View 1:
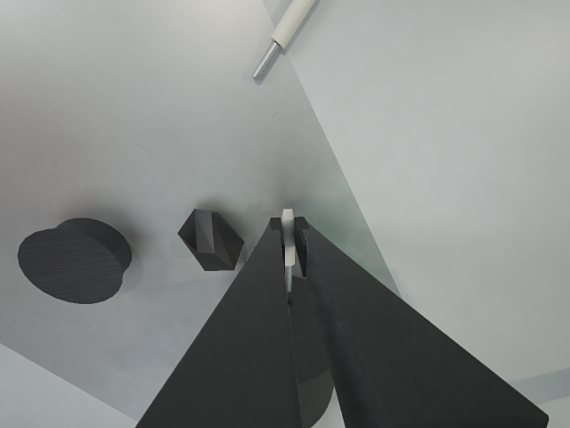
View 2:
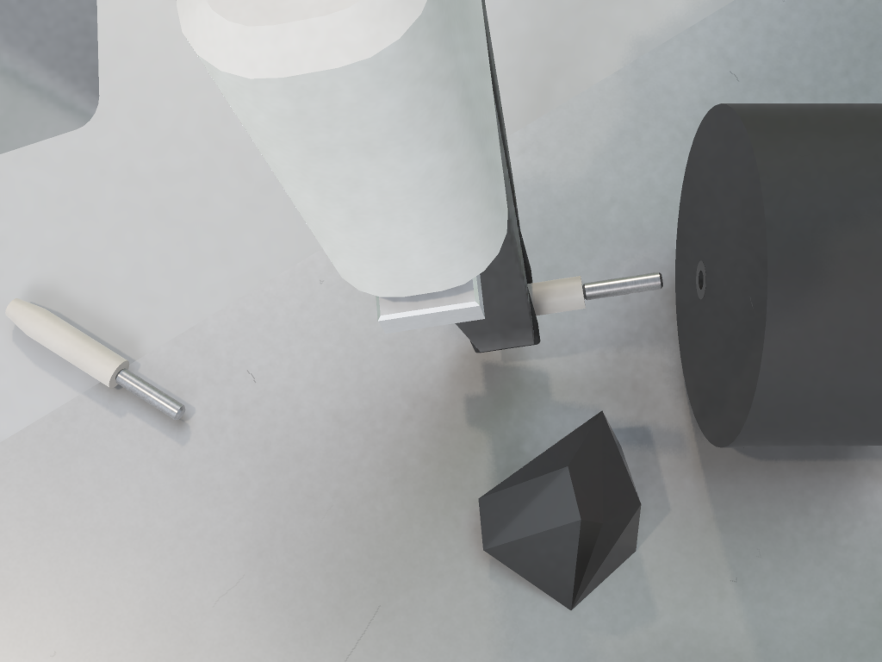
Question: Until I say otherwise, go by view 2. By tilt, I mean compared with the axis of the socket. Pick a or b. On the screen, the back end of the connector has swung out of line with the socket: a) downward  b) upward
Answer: a
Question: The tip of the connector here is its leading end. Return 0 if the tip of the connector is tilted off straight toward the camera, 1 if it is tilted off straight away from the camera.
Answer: 0
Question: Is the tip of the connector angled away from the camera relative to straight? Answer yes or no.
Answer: no
